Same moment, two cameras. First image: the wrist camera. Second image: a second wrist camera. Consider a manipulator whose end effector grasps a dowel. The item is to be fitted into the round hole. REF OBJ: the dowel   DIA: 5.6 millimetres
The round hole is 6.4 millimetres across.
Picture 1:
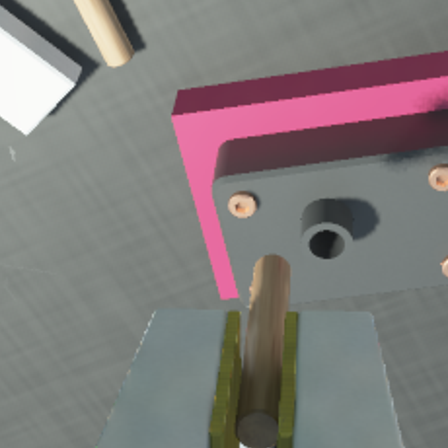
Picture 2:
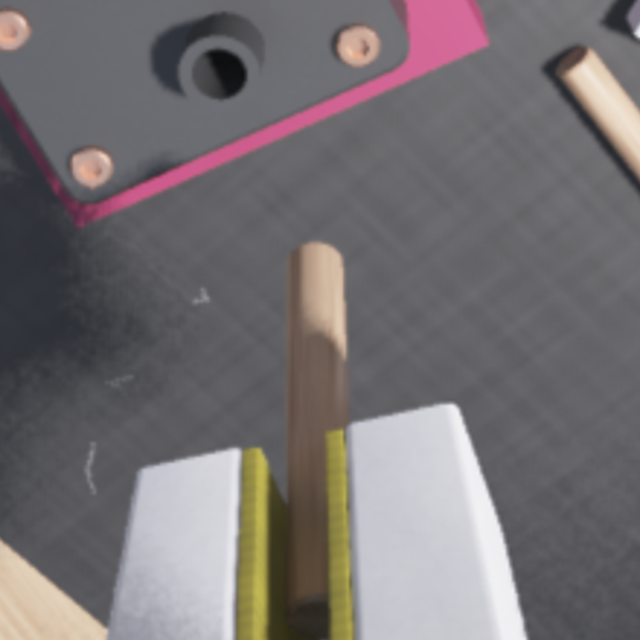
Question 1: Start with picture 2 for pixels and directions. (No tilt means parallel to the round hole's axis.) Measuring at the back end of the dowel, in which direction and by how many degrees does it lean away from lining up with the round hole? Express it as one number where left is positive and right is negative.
-4°

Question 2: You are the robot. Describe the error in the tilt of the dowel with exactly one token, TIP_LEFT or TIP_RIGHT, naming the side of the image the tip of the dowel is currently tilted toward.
TIP_LEFT

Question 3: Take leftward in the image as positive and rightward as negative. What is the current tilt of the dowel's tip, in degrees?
4°

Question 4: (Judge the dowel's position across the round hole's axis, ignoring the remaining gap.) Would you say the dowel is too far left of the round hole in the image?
No

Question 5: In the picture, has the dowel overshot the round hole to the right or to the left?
It has overshot to the right.

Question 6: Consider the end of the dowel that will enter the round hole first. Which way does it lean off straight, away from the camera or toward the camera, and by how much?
Toward the camera, 11°

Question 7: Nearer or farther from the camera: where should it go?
nearer
